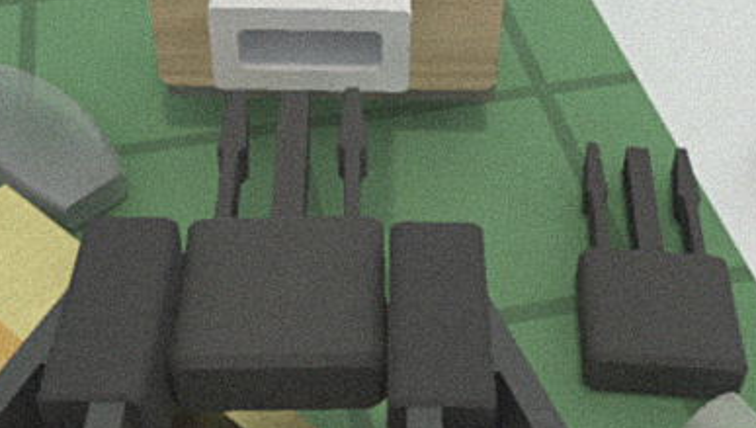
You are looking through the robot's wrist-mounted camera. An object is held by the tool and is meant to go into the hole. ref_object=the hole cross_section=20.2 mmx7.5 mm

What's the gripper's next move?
Tilt the object's tail end 2° farther from the camera, pivoting on its leading end. Move the object 1.2 mm right and 3.7 mm closer to the camera. Then guide it straight in.

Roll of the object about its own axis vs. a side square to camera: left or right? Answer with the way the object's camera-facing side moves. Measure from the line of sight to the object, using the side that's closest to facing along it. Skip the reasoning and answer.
left
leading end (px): (296, 105)
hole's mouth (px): (310, 50)
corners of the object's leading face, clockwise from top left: (231, 88), (359, 86), (360, 122), (234, 124)
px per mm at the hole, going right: 7.2
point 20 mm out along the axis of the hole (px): (300, 154)
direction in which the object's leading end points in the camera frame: [-0.02, -0.58, 0.81]
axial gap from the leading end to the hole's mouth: 7.4 mm
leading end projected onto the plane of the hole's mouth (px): (299, 69)
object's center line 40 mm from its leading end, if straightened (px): (271, 360)
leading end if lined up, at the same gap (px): (307, 86)
